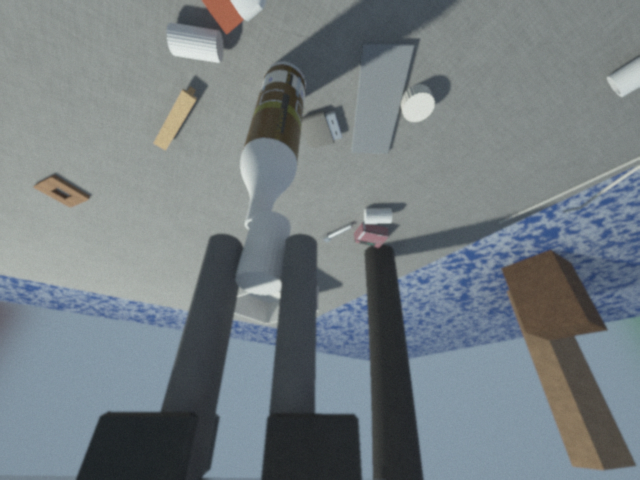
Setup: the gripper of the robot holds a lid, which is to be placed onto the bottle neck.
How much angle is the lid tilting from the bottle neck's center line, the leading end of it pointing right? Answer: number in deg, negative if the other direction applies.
2
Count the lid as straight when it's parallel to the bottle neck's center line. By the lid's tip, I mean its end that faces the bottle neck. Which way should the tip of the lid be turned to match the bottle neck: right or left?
Left
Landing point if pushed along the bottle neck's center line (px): [273, 213]
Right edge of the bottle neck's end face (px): [269, 228]
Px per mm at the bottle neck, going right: 2.2
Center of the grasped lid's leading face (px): [271, 224]
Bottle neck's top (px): [257, 226]
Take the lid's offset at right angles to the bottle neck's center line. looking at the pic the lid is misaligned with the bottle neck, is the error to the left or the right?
to the right
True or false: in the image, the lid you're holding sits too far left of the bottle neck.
False
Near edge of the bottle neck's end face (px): [258, 219]
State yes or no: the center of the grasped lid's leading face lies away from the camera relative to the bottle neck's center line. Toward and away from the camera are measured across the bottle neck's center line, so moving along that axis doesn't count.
No
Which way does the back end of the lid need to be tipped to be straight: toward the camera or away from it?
The back end needs to be tipped away from the camera.
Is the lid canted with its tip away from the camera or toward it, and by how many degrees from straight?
Tip away from the camera, 5°
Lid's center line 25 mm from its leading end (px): [260, 274]
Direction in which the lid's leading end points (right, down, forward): [0.04, -0.78, 0.63]
